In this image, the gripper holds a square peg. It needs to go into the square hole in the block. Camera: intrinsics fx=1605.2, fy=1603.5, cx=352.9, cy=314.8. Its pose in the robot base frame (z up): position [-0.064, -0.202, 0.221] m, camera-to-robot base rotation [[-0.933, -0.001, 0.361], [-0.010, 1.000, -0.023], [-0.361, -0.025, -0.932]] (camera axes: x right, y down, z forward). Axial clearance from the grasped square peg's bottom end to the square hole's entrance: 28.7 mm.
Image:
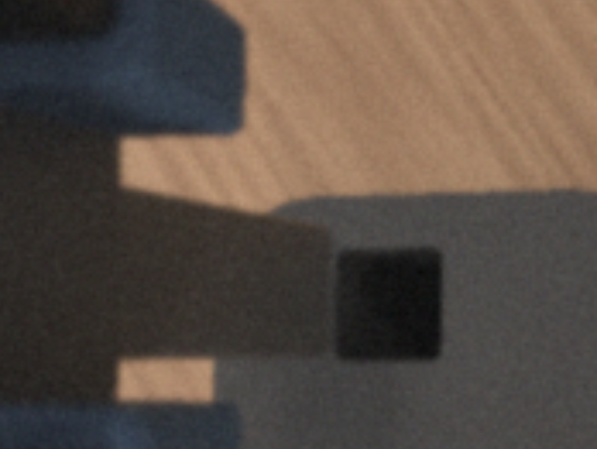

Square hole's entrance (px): (387, 304)
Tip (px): (271, 292)
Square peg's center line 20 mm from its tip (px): (159, 282)
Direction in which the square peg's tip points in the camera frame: [0.36, 0.02, 0.93]
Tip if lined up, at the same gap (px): (271, 294)
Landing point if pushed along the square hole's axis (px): (387, 303)
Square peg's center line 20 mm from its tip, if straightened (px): (159, 282)

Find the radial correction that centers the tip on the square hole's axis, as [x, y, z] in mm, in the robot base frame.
[0.0, 0.1, 0.0]

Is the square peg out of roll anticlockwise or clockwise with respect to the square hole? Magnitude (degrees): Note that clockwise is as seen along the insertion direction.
0°

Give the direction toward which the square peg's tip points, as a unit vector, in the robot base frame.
[0.00, 0.00, -1.00]

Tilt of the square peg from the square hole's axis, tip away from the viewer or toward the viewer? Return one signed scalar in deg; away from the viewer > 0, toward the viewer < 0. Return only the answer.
0

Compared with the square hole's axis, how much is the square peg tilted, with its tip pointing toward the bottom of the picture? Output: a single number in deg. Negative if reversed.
0
